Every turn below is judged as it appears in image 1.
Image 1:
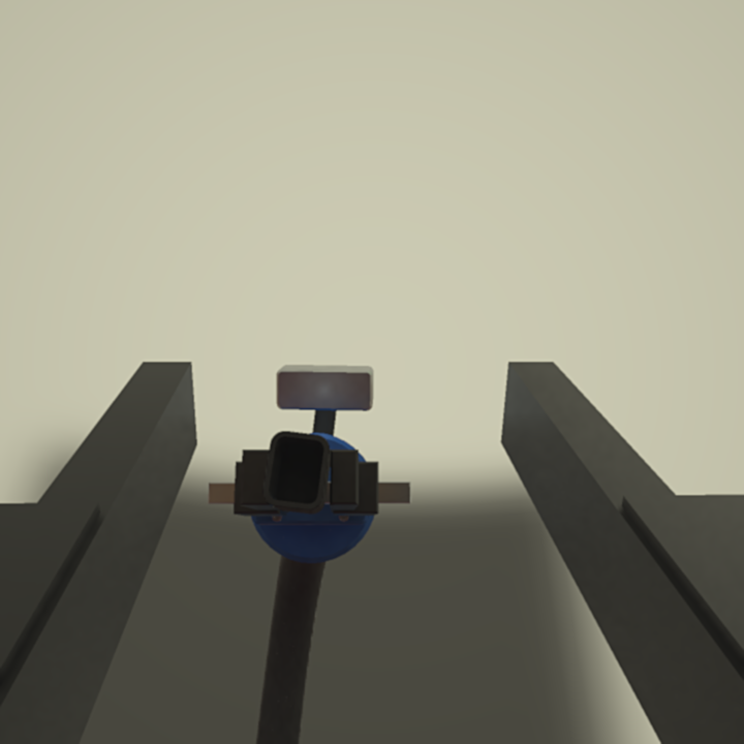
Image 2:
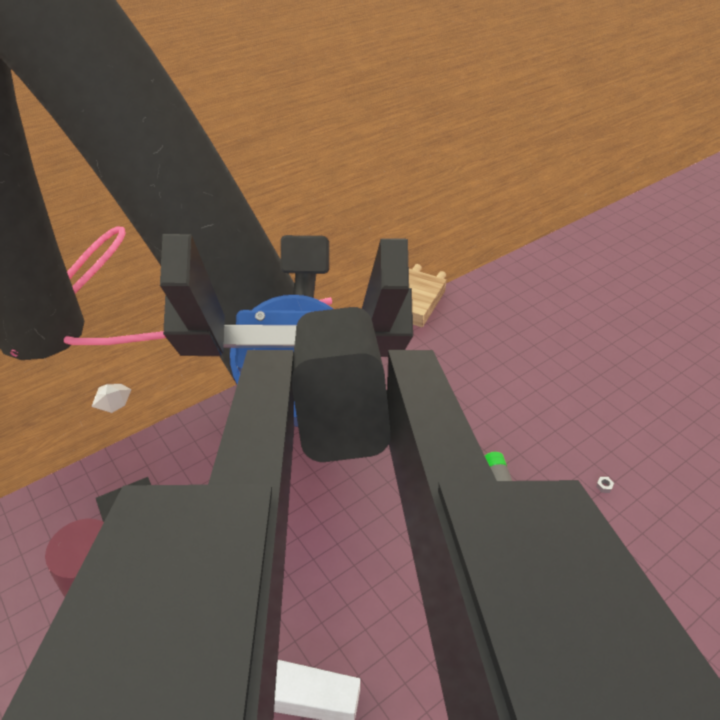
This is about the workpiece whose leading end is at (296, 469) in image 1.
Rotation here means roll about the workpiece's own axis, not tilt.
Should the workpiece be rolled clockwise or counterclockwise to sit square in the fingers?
counterclockwise
